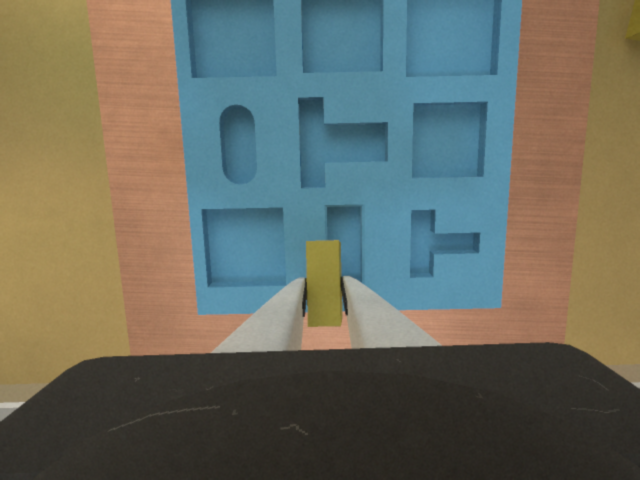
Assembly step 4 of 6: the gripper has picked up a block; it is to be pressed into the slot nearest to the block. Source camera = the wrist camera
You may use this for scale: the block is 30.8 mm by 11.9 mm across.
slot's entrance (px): [344, 246]
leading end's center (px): [327, 280]
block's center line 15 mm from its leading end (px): [324, 282]
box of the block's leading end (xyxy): [312, 242, 342, 317]
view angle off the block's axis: 5 degrees

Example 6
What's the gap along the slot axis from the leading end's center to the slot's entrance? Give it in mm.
Unclear when looking along the axis: about 2 to 20 mm. A look from the side would settle it.
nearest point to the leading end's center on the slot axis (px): [346, 250]
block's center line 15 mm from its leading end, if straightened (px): [328, 291]

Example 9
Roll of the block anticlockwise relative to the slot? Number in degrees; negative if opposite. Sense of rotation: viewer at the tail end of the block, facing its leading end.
1

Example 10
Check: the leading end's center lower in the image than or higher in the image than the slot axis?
lower

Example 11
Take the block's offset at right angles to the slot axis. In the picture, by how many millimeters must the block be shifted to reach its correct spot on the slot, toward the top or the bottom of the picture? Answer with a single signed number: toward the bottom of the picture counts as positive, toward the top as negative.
-13 mm

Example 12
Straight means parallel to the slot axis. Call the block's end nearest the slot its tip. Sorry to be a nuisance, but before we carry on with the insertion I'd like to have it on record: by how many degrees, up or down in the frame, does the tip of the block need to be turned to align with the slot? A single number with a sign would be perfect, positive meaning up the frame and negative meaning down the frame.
+14°

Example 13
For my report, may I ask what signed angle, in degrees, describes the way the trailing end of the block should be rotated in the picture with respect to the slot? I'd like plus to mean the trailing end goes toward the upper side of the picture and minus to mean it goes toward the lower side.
-14°
